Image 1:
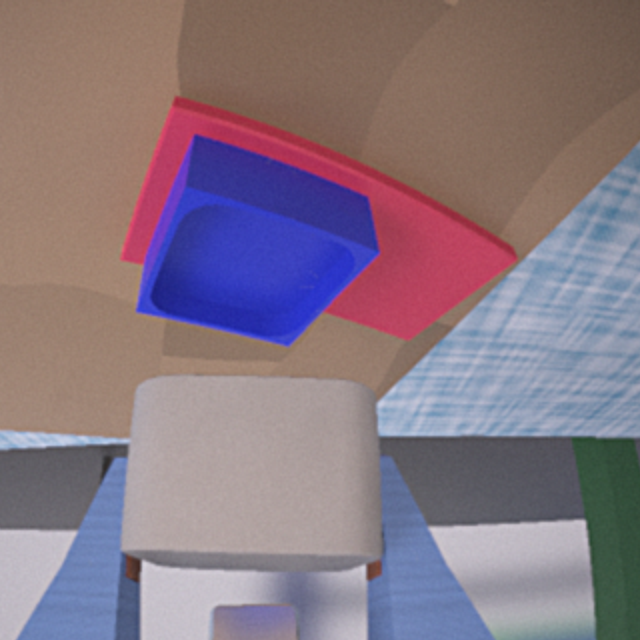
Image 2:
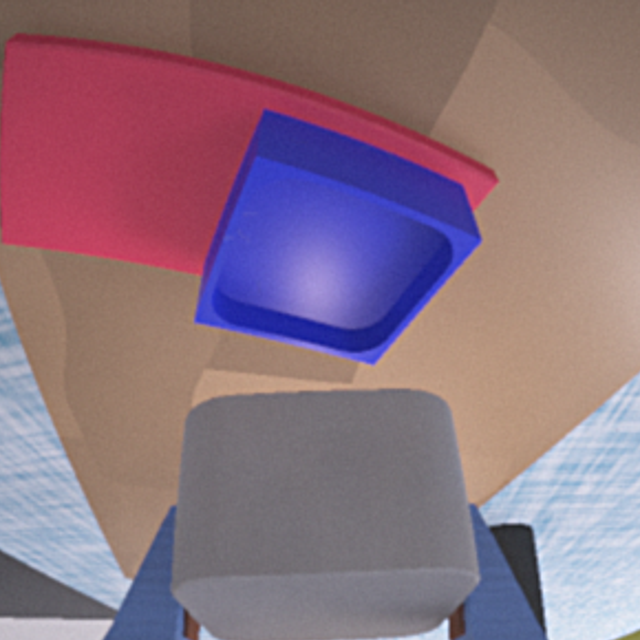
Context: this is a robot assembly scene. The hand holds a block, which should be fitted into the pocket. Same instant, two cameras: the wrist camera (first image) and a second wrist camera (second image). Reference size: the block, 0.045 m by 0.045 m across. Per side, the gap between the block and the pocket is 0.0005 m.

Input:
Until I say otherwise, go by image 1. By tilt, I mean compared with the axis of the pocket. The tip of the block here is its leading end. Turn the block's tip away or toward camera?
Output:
away
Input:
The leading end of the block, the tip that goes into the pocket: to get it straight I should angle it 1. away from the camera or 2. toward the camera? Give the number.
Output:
1
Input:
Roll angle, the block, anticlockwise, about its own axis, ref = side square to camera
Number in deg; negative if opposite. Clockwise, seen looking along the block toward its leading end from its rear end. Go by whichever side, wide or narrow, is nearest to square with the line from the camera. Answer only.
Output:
0
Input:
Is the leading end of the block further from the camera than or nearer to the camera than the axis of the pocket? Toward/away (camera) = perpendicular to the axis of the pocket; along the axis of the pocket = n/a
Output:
Nearer
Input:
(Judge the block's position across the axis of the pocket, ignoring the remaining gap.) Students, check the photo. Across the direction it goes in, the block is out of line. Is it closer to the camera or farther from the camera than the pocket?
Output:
Closer
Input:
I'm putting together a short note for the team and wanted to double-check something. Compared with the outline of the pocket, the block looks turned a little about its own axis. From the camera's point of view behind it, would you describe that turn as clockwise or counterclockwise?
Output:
Counterclockwise
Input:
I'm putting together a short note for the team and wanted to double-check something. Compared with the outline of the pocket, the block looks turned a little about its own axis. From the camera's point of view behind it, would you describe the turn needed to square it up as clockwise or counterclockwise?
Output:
Clockwise
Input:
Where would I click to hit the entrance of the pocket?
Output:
(247,280)
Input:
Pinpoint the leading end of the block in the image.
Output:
(255,422)
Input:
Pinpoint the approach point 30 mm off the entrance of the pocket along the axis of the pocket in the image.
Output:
(245,378)
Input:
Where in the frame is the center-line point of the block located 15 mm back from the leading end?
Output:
(253,491)
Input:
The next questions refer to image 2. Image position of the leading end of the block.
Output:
(319,462)
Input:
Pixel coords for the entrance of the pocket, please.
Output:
(327,278)
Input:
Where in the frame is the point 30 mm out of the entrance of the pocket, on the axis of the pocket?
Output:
(330,384)
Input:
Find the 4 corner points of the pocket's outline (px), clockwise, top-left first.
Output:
(263,167), (470,243), (371,359), (203,319)
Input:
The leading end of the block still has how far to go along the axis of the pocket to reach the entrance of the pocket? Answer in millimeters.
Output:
43.9 mm
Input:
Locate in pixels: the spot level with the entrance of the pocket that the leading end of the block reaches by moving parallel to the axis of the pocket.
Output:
(316,296)
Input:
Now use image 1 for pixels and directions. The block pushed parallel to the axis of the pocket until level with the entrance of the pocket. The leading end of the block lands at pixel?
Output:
(256,266)
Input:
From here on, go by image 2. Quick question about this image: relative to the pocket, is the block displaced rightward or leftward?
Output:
It's displaced leftward.
